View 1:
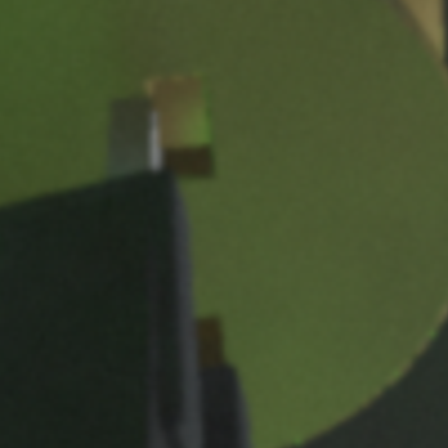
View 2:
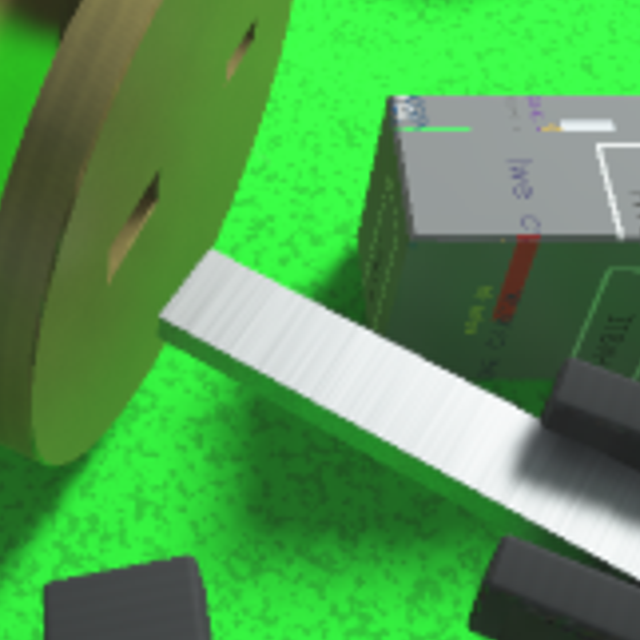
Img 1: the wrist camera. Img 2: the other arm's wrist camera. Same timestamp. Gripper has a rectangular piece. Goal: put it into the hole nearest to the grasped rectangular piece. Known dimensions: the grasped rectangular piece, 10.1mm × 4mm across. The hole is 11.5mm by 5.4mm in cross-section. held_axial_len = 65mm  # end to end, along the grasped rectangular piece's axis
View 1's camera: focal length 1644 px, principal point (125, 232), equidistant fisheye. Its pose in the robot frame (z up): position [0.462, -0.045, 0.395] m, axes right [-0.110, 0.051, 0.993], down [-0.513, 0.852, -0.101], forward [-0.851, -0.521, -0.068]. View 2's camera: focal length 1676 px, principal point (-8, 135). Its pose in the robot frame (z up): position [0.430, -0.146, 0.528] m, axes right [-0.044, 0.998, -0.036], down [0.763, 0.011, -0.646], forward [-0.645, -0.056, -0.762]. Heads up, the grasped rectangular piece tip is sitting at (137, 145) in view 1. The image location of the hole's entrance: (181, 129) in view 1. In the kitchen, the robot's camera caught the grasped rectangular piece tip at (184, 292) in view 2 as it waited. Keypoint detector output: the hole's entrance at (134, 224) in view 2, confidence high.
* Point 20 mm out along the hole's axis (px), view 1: (187, 235)
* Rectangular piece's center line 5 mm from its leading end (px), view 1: (136, 166)
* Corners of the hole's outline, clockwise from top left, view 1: (148, 82), (202, 76), (213, 175), (161, 180)
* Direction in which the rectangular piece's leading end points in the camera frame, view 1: [0.02, -0.43, 0.90]
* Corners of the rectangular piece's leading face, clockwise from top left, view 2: (210, 248), (208, 270), (157, 337), (158, 315)
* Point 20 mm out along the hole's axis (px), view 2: (317, 298)
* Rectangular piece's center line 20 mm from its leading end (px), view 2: (359, 387)
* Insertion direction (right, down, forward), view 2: [-0.88, -0.35, 0.34]
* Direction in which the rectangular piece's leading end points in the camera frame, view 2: [-0.81, -0.42, 0.40]
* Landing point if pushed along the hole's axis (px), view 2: (122, 267)
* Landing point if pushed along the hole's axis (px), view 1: (136, 111)

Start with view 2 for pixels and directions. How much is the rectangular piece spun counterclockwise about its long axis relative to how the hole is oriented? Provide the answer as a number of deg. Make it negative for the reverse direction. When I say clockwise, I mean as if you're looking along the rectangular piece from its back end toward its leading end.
0

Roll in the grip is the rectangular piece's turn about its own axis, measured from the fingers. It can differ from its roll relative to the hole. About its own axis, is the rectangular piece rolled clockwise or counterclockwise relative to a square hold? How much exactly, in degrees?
9° clockwise

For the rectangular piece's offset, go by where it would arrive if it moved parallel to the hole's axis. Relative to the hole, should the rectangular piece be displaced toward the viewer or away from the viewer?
Toward the viewer

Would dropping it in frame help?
No

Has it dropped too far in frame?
Yes

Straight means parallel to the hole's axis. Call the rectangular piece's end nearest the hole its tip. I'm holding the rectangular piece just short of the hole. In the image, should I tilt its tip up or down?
Down

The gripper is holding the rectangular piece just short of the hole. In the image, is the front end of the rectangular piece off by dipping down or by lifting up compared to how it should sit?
up

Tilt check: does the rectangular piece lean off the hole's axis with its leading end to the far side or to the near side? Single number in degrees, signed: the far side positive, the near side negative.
4

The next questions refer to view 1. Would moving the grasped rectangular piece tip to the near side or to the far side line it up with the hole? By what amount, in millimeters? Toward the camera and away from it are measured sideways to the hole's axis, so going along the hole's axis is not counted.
2.3 mm to the far side

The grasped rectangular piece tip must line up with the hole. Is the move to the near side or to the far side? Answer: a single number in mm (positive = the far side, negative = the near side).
2.3
